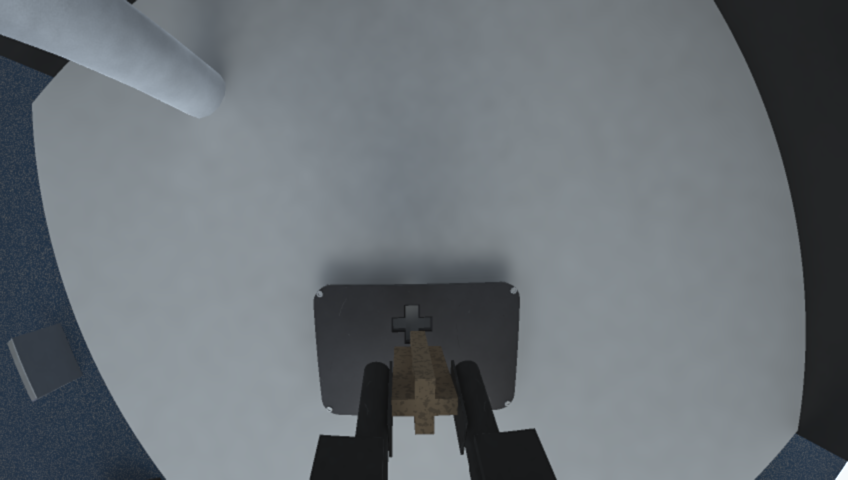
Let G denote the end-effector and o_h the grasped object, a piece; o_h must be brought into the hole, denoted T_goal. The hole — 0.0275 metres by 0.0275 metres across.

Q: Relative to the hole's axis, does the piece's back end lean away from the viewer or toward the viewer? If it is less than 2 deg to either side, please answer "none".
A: none

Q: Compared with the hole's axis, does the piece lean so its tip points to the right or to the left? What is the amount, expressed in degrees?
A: 0 deg

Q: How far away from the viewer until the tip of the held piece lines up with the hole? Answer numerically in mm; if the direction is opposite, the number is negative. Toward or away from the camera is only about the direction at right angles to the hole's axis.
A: -0.5

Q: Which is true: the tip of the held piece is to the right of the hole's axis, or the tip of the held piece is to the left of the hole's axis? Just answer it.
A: right

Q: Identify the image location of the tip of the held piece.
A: [417, 352]

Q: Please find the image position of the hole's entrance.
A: [412, 324]

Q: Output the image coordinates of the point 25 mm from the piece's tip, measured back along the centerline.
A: [419, 369]

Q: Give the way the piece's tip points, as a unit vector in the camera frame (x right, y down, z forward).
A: [-0.06, -0.04, 1.00]

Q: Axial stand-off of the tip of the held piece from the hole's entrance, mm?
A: Can't tell exactly at this size: roughly 43 to 69 mm. A closer look would settle it.

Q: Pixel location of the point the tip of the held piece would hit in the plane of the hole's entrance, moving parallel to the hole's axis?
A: [414, 325]

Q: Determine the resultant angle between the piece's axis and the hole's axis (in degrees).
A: 0
